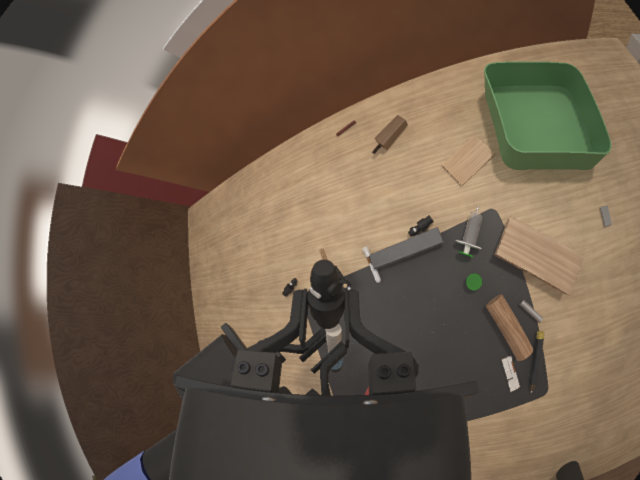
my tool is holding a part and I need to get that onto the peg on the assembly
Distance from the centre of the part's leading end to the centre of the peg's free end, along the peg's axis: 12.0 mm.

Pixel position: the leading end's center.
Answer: [327, 318]

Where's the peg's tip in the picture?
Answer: [333, 329]

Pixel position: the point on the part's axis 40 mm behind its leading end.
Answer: [324, 276]

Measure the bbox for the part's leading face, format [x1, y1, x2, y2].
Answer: [315, 308, 339, 329]

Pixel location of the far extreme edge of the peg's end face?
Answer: [333, 322]

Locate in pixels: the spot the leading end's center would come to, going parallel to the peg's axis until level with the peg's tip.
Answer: [328, 327]

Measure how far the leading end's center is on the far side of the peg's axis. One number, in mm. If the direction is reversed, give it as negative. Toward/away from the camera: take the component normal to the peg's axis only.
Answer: 1.4

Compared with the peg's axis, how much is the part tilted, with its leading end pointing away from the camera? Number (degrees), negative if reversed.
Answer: 0
